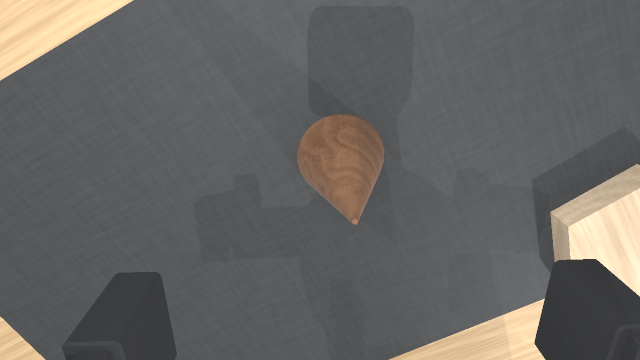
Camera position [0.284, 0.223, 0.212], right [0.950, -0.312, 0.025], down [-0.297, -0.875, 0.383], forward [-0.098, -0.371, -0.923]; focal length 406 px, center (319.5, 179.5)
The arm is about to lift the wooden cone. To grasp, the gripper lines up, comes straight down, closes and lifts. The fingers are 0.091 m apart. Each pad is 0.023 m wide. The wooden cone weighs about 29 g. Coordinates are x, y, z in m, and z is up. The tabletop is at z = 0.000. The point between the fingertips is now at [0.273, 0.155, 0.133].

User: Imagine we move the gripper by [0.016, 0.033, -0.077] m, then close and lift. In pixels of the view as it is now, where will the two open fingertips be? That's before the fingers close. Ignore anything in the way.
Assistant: [231, 100] and [467, 95]

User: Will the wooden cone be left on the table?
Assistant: Yes.
